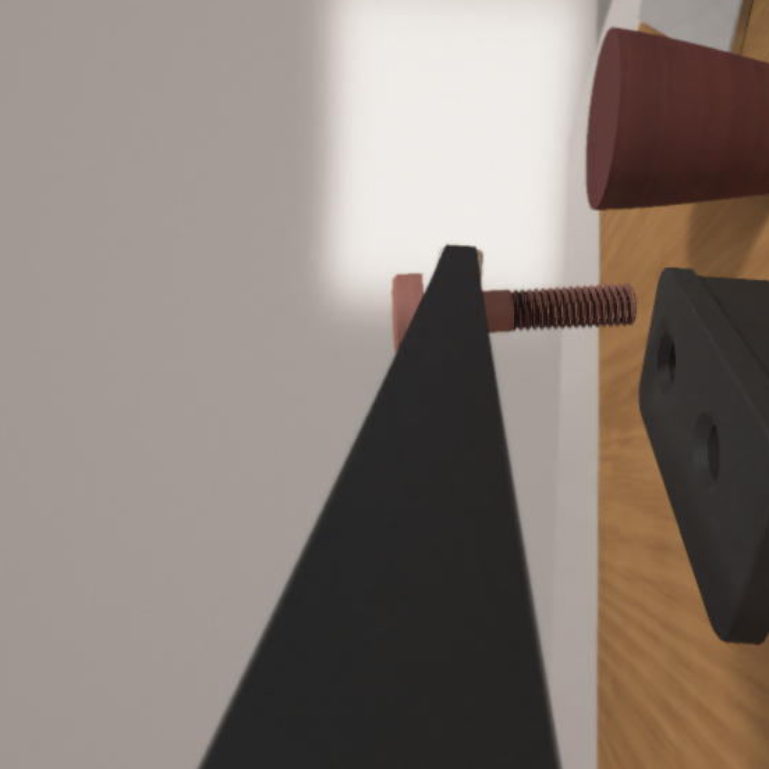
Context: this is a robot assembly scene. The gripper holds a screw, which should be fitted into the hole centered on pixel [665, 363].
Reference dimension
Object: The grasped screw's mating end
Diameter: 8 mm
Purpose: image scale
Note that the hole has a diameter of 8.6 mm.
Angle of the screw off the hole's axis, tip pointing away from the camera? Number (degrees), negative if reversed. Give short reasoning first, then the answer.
If it were straight, the screw would be seen about 77° from end-on
It's seen about 73° from end-on
Its rear end leans 77 - 73 = 4° toward the camera, so its tip points away from the camera
Final answer: 4
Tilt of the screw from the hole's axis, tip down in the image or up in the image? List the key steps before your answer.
Tip at (630, 304)
30 mm back along its center line: (468, 312)
If it were straight, that would be at (468, 293)
The difference has a component of 18.9 px down in the image
At about 5.46 px/mm, that's 18.9 / 5.46 = 3.5 mm
Its rear end leans asin(3.5 / 30) = 7° that way, so its tip points up in the image
Final answer: Up
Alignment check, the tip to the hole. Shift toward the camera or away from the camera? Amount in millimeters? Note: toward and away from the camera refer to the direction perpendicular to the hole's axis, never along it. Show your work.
Tip at (630, 304), hole at (665, 363)
Gap along the axis ≈ 8.8 mm
Pushed straight in, it lands at (678, 307)
Its miss has a component of 10.0 px toward the camera
Scale that way ≈ 1.57 px/mm
Offset = 10.0 / 1.57 = 6.4 mm
Final answer: Away, 6.4 mm
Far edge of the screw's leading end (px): (624, 305)
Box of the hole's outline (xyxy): [659, 341, 672, 385]
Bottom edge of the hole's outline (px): (664, 385)
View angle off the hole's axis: 74 deg
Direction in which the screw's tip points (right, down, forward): [1.00, -0.05, 0.07]
